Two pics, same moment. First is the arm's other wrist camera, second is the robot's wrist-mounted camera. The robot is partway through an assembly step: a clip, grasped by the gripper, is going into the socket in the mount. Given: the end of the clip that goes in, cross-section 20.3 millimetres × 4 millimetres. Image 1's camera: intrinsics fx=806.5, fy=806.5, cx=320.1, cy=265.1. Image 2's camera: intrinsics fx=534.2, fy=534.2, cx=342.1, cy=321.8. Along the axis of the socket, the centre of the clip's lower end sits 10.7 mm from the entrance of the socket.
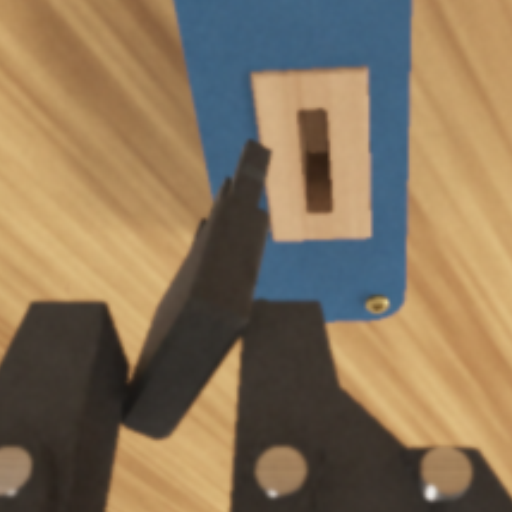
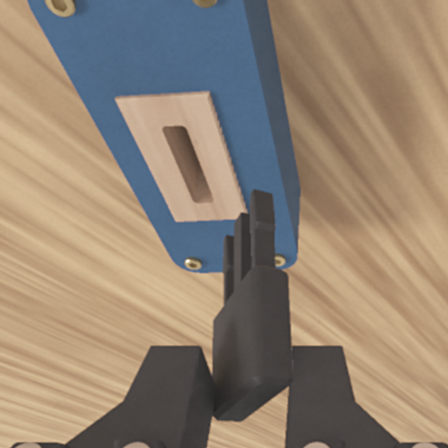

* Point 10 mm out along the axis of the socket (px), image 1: (315, 204)
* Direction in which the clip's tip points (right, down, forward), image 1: [0.08, -0.63, 0.78]
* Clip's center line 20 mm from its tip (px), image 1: (208, 274)
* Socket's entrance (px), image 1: (316, 164)
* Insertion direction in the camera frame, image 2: [-0.01, -0.87, 0.50]
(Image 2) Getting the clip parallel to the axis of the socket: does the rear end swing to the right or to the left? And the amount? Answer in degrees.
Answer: 6 degrees left
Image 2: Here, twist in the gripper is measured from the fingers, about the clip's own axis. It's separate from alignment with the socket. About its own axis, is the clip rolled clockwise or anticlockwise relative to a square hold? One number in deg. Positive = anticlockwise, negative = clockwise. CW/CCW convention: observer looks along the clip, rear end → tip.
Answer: -29
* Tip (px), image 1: (233, 189)
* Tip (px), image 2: (247, 217)
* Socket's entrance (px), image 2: (190, 167)
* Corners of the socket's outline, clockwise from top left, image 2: (160, 126), (185, 125), (215, 202), (193, 203)
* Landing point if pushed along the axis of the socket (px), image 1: (239, 147)
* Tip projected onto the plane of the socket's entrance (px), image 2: (251, 179)
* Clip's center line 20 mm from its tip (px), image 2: (248, 306)
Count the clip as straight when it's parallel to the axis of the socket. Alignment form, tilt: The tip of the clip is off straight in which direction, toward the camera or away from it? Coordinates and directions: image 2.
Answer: The tip is off straight by 4° toward the camera.
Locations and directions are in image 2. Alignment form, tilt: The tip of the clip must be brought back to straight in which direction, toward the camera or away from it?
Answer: The tip must be brought back 4° away from the camera.
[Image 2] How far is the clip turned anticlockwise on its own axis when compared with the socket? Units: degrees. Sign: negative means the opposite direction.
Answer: -32
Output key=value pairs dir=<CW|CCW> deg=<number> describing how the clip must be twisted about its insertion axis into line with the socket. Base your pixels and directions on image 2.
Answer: dir=CCW deg=32
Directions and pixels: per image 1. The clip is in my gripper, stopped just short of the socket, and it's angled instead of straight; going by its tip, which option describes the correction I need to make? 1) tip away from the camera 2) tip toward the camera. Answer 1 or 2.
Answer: 2
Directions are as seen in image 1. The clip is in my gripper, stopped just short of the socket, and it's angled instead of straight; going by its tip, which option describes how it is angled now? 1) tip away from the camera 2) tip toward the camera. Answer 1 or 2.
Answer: 1
